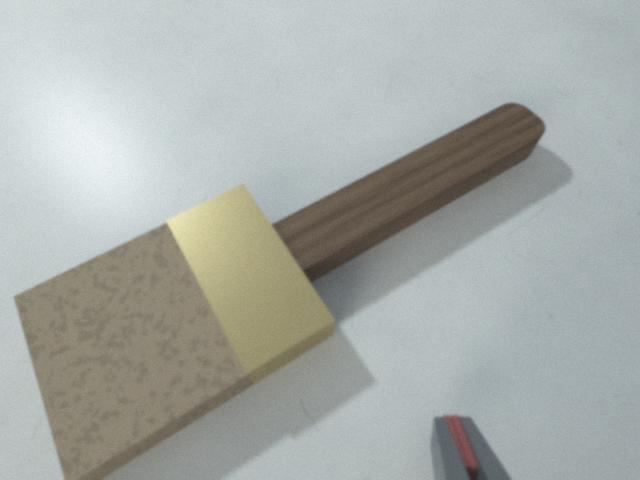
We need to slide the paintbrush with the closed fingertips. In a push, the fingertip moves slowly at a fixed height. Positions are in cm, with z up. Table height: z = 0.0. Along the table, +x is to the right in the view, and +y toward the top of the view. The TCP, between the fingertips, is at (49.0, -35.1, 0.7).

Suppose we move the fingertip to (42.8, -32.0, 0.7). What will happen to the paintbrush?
It slides, and turns clockwise by about 15° (seen from above).

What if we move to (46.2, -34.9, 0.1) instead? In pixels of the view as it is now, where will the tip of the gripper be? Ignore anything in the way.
(336, 419)
